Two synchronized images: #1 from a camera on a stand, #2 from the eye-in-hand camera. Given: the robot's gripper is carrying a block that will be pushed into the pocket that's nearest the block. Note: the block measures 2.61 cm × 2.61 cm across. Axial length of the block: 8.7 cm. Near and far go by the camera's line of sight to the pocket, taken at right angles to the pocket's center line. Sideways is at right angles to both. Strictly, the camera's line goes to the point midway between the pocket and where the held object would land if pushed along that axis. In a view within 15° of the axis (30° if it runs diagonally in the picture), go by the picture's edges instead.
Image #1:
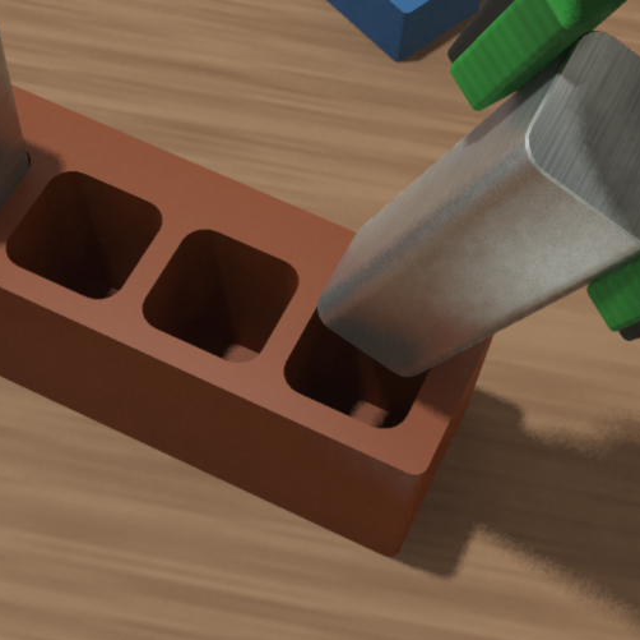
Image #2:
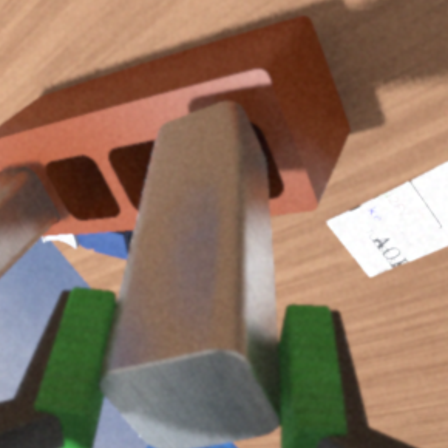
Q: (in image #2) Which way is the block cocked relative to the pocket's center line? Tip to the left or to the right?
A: Left
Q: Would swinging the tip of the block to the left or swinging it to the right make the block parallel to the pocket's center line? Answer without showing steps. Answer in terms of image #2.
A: Right
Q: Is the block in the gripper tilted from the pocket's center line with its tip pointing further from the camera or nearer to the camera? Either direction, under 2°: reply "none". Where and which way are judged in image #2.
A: Further
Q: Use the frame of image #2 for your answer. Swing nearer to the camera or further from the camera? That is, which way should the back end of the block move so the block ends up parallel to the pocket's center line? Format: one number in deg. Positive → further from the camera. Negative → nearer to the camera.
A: 14
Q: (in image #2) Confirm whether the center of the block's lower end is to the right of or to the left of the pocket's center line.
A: Left
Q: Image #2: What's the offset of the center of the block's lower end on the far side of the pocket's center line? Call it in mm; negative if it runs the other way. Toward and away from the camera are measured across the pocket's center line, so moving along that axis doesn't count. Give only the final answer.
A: -7
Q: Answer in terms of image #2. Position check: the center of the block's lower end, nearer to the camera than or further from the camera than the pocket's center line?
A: Nearer
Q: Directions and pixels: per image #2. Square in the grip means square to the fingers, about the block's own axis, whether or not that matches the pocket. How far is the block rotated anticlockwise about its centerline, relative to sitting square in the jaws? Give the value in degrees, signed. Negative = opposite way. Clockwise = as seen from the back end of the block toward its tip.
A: 26
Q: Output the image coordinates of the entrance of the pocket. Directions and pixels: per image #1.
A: (362, 357)
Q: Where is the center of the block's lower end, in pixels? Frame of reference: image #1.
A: (390, 299)
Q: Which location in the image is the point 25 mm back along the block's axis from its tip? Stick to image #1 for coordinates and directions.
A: (442, 264)
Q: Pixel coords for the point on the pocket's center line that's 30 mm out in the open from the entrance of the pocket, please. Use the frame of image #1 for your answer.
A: (377, 278)
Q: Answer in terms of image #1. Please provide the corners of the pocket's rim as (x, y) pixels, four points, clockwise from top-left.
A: (331, 281), (448, 332), (396, 437), (274, 382)
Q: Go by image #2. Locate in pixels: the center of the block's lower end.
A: (212, 149)
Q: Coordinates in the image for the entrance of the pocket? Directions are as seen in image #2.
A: (234, 165)
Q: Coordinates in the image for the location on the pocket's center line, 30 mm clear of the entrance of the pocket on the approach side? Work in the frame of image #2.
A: (192, 224)
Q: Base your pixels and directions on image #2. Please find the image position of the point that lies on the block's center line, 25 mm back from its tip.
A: (208, 199)
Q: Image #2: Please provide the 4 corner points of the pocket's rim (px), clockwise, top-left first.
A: (179, 133), (257, 117), (289, 197), (213, 206)
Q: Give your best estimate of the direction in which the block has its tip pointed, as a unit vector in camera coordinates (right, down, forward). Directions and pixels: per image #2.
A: [0.10, -0.48, 0.87]
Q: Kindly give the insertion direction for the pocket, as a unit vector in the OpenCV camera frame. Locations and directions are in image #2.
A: [0.45, -0.49, 0.75]
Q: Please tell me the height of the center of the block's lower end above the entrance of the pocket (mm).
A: 8
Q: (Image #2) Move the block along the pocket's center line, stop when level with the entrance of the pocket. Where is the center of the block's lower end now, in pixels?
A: (223, 135)
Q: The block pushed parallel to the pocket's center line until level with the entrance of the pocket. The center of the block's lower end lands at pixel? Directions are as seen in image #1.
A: (386, 320)
